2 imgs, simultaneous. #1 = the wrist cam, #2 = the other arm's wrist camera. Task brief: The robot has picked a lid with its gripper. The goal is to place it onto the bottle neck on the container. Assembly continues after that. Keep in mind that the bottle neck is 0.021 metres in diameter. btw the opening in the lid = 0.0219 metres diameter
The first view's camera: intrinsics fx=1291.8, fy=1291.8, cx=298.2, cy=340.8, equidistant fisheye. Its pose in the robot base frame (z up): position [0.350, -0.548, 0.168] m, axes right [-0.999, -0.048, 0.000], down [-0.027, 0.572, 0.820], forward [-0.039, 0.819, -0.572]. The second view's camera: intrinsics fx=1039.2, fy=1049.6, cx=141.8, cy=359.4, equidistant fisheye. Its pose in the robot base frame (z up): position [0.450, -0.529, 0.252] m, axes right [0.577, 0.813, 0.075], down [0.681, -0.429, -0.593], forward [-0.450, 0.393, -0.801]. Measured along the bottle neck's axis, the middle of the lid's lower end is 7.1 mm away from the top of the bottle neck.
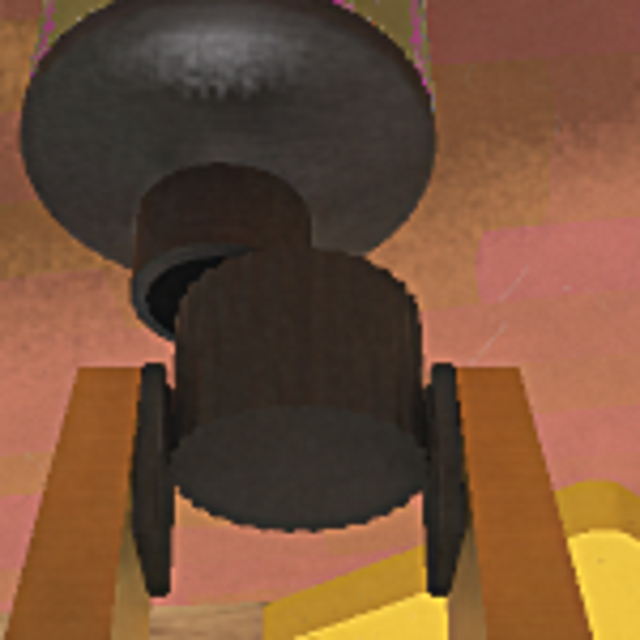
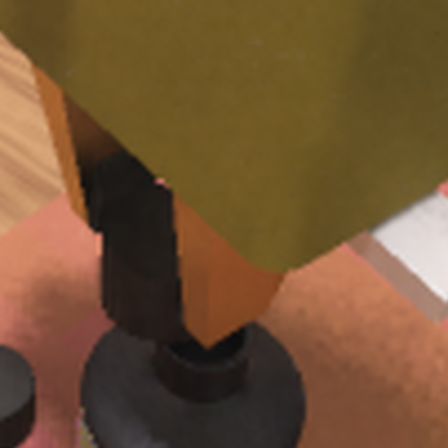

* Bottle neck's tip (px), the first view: (220, 303)
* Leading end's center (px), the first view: (298, 323)
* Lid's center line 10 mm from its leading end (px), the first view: (298, 401)
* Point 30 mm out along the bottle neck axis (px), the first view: (210, 539)
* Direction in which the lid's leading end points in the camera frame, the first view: [0.00, -0.82, 0.57]
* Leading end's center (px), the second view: (161, 293)
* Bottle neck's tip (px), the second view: (207, 329)
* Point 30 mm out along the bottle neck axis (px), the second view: (226, 231)
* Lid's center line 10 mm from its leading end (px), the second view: (166, 261)
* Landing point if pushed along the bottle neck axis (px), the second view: (158, 314)
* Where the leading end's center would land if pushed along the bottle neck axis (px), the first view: (298, 270)

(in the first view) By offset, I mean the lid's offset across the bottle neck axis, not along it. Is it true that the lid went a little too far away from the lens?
No

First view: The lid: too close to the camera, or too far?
Too close

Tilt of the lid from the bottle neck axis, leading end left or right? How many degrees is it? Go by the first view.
0°
